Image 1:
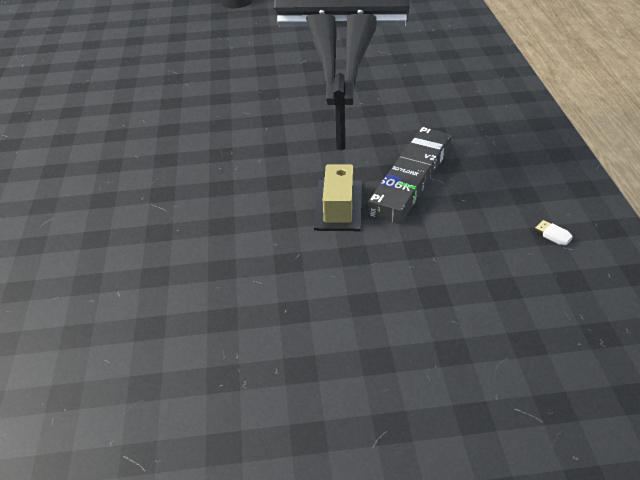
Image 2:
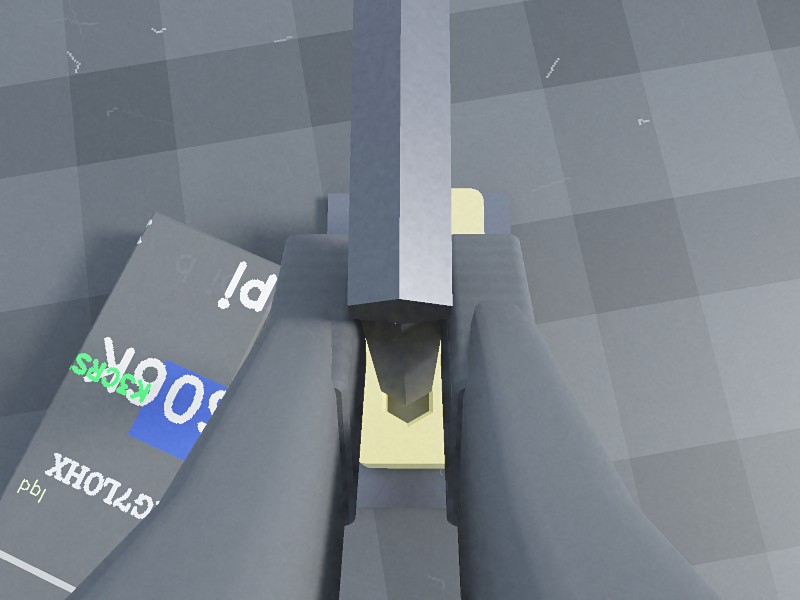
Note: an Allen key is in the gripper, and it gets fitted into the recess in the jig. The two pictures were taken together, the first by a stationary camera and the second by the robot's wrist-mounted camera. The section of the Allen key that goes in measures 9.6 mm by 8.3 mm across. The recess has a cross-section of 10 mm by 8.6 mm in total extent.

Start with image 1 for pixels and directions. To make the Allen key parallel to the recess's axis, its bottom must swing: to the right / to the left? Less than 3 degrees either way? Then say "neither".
neither
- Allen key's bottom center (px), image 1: (341, 148)
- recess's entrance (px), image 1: (341, 172)
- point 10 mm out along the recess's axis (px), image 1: (341, 163)
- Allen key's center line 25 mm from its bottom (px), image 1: (340, 125)
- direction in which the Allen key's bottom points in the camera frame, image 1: [0.04, 0.74, 0.67]
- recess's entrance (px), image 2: (407, 397)
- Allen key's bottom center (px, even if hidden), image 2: (406, 377)
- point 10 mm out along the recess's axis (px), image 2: (407, 391)
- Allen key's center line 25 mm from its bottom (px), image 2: (405, 351)
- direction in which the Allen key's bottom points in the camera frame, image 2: [0.01, 0.23, 0.97]
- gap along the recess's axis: 28.3 mm
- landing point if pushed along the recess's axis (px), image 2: (407, 397)
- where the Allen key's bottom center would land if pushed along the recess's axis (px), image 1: (341, 172)
